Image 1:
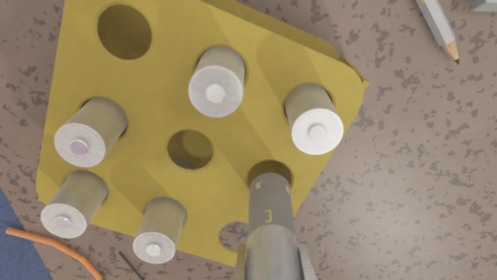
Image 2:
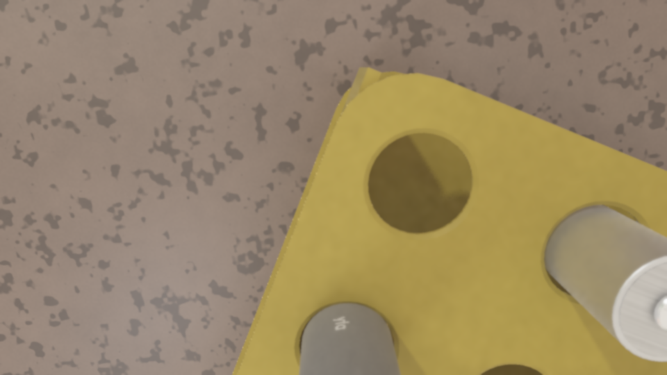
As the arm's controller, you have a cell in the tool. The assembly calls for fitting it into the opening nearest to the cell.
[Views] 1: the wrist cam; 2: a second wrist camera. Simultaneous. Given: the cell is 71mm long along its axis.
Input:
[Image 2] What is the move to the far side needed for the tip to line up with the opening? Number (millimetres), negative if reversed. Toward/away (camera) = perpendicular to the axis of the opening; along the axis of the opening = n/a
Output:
+4
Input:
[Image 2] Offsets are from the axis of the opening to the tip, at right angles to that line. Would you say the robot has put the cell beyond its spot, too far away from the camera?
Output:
No
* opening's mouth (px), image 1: (269, 179)
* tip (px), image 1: (269, 189)
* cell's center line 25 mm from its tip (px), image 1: (271, 221)
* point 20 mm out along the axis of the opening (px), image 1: (271, 203)
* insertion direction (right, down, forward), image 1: [0.01, -0.47, 0.88]
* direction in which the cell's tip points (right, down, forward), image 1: [0.03, -0.47, 0.88]
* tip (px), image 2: (346, 343)
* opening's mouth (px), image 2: (346, 348)
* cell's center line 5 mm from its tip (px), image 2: (347, 355)
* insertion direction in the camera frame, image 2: [0.01, -0.25, 0.97]
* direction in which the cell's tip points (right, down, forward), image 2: [-0.02, -0.24, 0.97]
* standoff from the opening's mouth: 3 mm
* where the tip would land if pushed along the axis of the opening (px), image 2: (346, 335)
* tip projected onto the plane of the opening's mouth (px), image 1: (269, 185)
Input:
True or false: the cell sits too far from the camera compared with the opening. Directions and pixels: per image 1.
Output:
True
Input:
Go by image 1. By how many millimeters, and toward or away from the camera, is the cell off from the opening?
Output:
4 mm away from the camera.
